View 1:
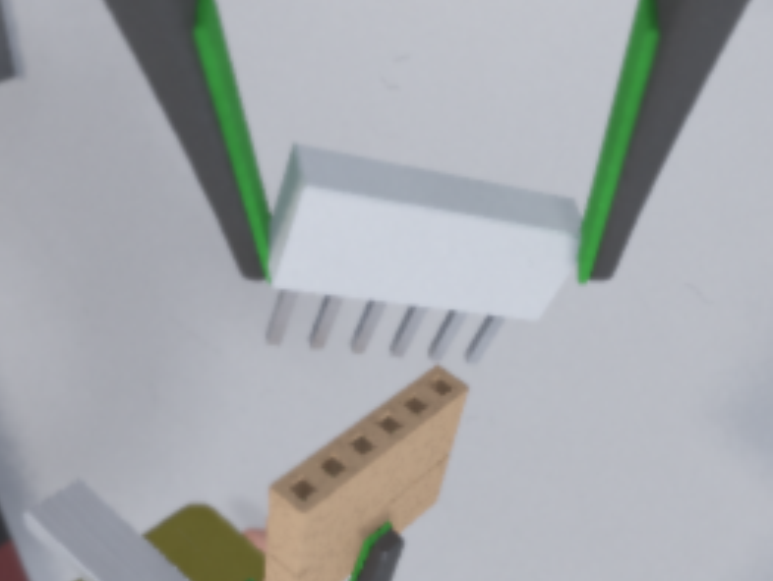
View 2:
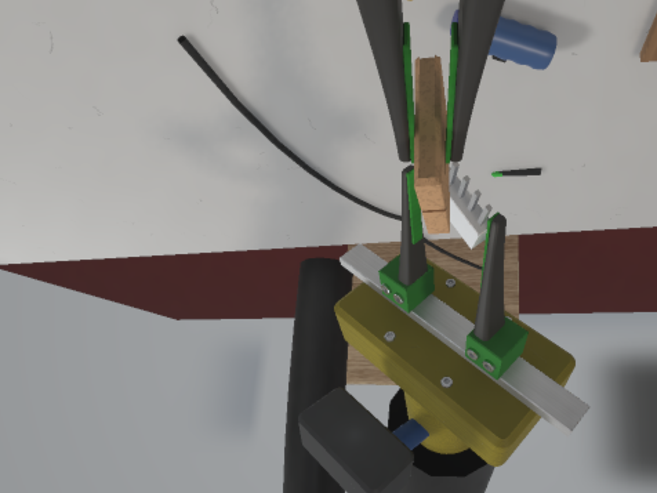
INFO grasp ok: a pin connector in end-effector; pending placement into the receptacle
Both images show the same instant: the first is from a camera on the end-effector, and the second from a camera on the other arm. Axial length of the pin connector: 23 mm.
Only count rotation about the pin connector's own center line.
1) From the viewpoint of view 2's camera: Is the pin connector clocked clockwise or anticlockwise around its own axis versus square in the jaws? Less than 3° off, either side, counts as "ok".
Clockwise

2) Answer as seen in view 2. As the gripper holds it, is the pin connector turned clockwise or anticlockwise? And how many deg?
13° clockwise
